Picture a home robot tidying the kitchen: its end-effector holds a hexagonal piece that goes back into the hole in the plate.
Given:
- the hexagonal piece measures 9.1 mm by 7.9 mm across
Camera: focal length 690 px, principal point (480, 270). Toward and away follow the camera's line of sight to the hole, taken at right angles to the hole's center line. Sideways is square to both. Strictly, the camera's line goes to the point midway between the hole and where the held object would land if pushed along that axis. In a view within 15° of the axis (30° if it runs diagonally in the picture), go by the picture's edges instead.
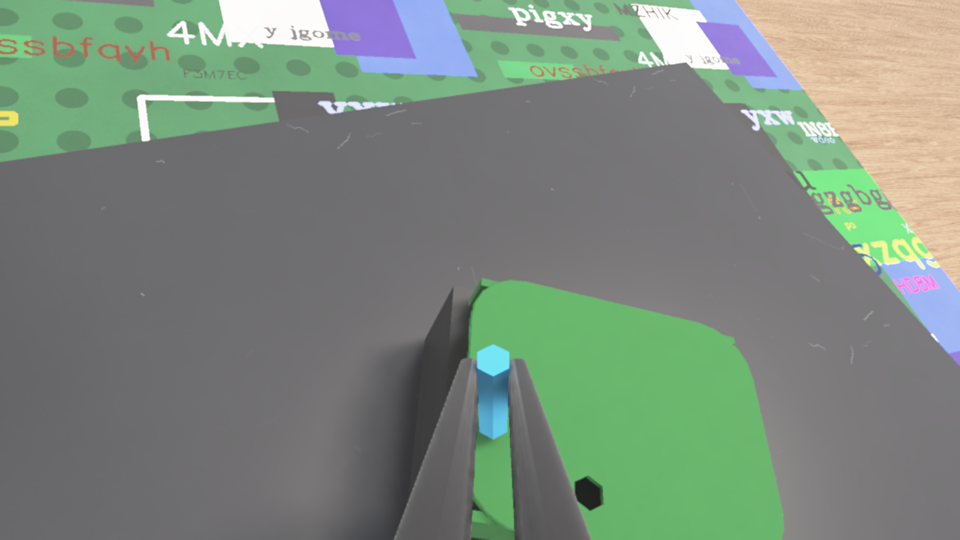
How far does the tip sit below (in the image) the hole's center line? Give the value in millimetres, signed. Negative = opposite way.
-32.4
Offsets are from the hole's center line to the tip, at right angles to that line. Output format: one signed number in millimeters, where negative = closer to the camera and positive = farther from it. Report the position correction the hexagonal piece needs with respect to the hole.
11.3
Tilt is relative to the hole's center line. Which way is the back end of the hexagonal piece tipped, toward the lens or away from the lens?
Toward the lens
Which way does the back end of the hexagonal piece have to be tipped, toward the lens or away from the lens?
Away from the lens
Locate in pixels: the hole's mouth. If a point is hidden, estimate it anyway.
(588, 492)
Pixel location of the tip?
(493, 424)
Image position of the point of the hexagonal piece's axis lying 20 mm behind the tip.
(493, 391)
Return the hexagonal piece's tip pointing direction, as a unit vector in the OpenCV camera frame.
[0.01, 0.62, 0.78]
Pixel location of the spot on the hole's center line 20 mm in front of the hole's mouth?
(621, 469)
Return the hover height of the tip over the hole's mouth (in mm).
2.7 mm
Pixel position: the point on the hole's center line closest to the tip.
(593, 489)
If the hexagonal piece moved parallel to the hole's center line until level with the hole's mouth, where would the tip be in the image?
(489, 428)
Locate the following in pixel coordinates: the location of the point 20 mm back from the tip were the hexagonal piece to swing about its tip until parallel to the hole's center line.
(518, 395)
